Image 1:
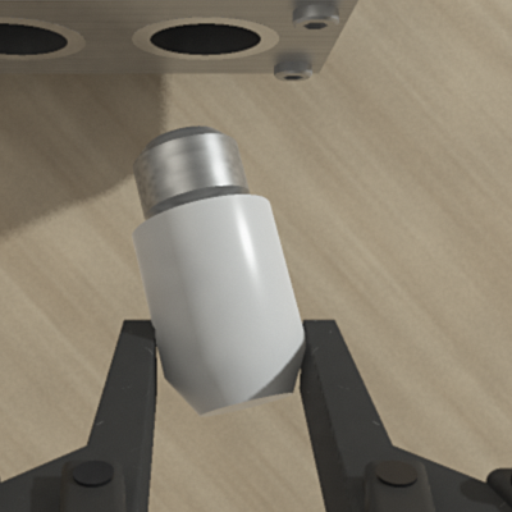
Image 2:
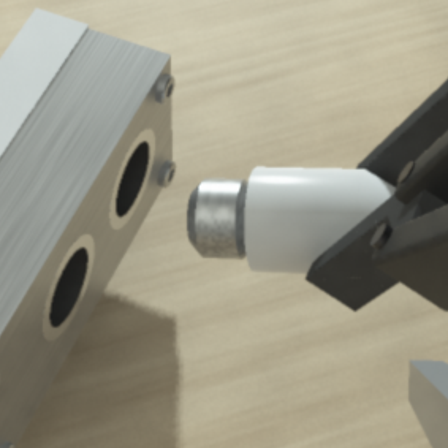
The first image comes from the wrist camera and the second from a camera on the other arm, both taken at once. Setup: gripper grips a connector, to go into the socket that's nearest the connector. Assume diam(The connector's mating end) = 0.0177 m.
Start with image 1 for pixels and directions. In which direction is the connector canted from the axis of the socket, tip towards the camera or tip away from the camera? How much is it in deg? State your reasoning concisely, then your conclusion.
If it were straight, the connector would be seen about 80° from end-on
It's seen about 69° from end-on
Its tail end leans 80 - 69 = 11° towards the camera, so its tip points away from the camera
Final answer: 11° away
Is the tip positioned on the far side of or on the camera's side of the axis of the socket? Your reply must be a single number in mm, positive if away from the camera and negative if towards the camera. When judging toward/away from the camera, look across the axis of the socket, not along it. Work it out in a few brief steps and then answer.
Image 1: tip at (181, 142), socket at (205, 39)
Image 2: tip at (193, 217), socket at (132, 179)
Let g be the gap along the axis, d the offset away from image 1's camera, and s the offset to the right in image 1
s ≈ -4.0 mm
In image 1 it looks 16.3 mm out along the axis: 0.96 g + 0.28 d = 16.3
In image 2 it looks 3.5 mm across the axis (down is positive): 0.57 d - 0.82 s = 3.5
Solving: g = 16.9 mm, d = 0.4 mm
Final answer: 0.4
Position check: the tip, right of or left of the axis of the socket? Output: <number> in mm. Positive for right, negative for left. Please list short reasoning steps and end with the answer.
Tip at (181, 142), socket at (205, 39)
Gap along the axis ≈ 16.9 mm
Pushed straight in, it lands at (181, 40)
Its miss has a component of 24.1 px left
Scale that way ≈ 6.04 px/mm
Offset = 24.1 / 6.04 = 4.0 mm
Final answer: -4.0
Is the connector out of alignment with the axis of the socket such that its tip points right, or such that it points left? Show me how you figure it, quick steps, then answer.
Tip at (181, 142)
30 mm back along its center line: (224, 316)
If it were straight, that would be at (181, 323)
The difference has a component of 42.6 px right
At about 6.19 px/mm, that's 42.6 / 6.19 = 6.9 mm
Its tail end leans asin(6.9 / 30) = 13° that way, so its tip points left
Final answer: Left
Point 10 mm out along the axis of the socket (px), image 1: (205, 100)
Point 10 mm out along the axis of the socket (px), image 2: (172, 193)
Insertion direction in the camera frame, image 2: [-0.90, -0.32, 0.29]
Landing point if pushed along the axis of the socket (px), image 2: (125, 193)
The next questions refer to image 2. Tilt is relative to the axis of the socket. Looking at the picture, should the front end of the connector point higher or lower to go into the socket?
higher
